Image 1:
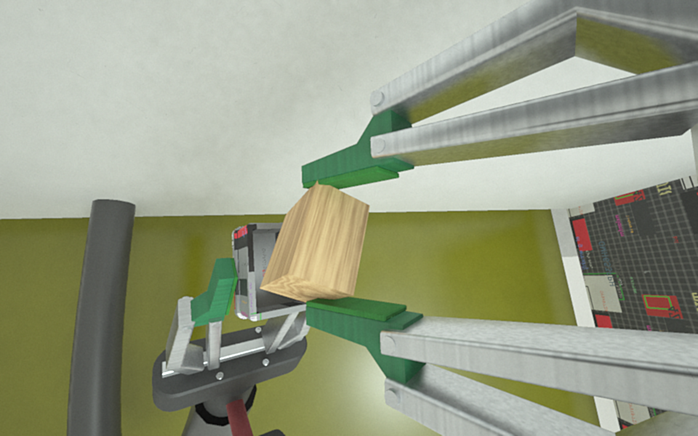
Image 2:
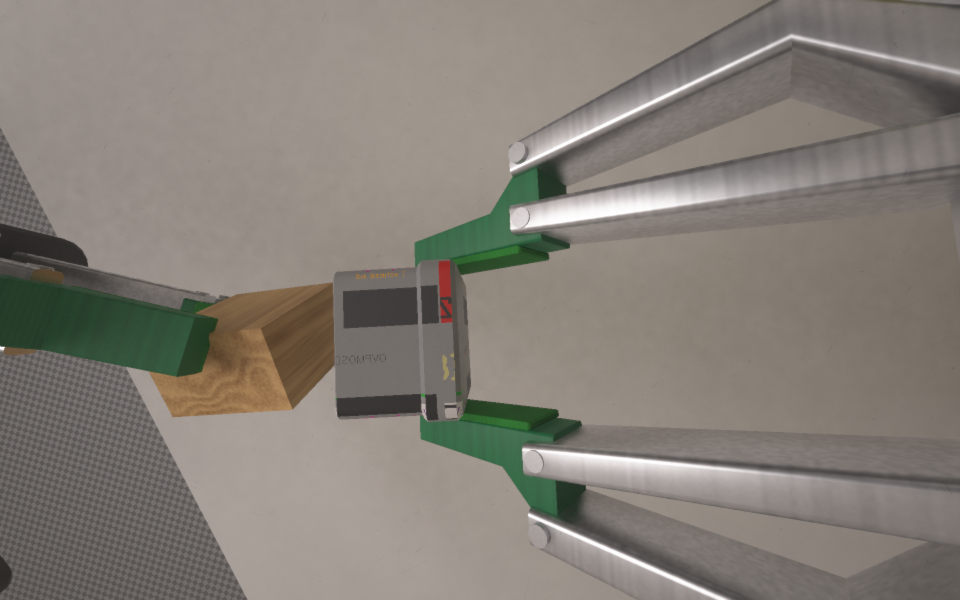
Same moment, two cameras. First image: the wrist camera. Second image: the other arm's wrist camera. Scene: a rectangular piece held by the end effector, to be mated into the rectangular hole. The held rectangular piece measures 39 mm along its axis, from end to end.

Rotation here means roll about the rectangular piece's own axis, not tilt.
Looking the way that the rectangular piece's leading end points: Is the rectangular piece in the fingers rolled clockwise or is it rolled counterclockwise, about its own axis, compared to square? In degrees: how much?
Clockwise, 24°
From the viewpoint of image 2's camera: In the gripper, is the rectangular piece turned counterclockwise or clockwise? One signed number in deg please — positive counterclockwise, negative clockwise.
24
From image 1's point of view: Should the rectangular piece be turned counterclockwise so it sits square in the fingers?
Yes
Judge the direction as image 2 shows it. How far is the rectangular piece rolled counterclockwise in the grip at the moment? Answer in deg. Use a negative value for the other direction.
24
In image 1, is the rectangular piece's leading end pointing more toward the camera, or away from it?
Away
